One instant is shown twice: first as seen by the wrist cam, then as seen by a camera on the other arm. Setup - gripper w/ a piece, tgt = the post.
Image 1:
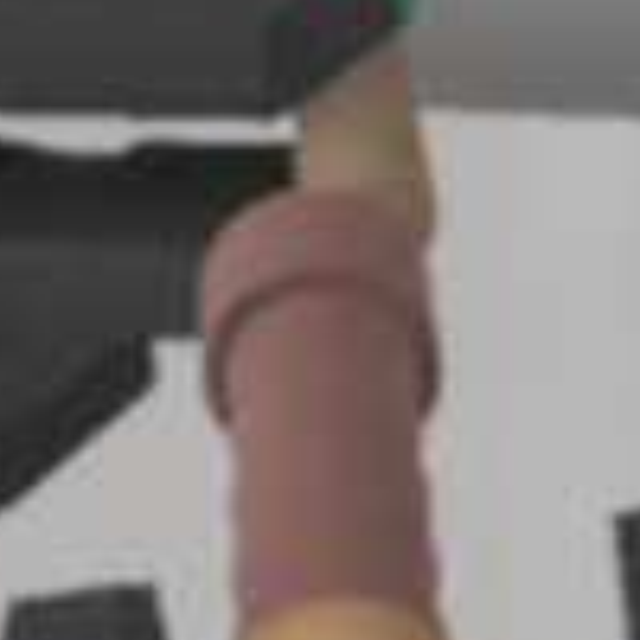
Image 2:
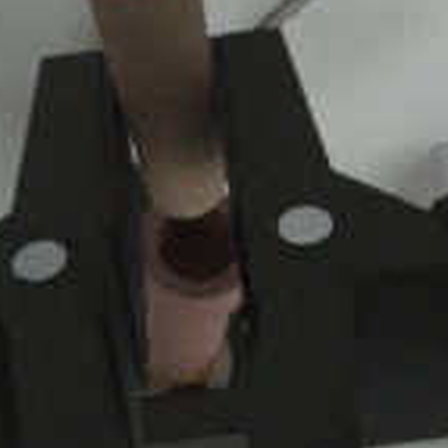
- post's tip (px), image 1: [370, 226]
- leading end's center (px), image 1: [317, 289]
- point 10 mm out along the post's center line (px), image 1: [377, 277]
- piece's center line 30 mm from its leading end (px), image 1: [332, 533]
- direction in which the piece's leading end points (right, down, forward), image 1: [-0.09, -0.55, 0.83]
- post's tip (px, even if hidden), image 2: [187, 183]
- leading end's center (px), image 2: [198, 242]
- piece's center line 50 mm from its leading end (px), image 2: [183, 343]
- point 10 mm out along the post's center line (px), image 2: [192, 209]
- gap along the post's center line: 11.1 mm
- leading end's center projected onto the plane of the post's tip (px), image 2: [192, 215]
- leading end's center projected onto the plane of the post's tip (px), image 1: [312, 232]

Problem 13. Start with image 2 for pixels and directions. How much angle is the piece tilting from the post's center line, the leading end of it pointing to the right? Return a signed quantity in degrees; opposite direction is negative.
+7

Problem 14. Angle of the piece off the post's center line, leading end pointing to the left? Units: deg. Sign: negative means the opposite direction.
-7

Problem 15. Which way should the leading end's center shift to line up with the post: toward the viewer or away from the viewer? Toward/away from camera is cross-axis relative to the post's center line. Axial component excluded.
away

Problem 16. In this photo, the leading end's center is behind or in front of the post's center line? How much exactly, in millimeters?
in front, 4.2 mm

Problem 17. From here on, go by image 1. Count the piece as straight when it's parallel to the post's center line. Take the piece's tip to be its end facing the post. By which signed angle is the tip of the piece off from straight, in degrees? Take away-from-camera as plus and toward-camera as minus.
-7°
